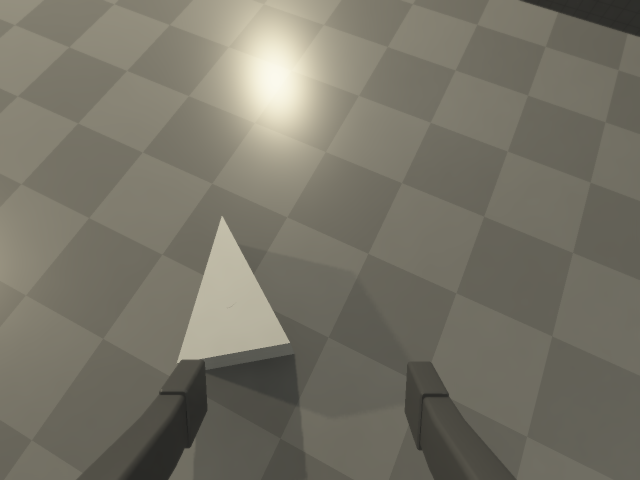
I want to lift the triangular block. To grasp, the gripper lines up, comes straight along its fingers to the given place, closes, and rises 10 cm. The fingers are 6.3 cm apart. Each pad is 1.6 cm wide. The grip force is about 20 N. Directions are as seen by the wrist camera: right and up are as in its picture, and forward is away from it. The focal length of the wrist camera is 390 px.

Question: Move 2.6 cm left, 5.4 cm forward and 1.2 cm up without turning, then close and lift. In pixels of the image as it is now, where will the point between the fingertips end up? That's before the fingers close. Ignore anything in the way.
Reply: (252, 315)

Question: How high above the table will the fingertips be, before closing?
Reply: 2.6 cm

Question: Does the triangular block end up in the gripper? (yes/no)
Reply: yes

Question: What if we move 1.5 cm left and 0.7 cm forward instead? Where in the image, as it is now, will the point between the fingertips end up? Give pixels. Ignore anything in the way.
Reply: (261, 378)

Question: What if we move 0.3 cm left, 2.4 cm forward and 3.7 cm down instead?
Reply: (300, 460)

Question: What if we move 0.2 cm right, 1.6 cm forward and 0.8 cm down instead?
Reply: (314, 392)
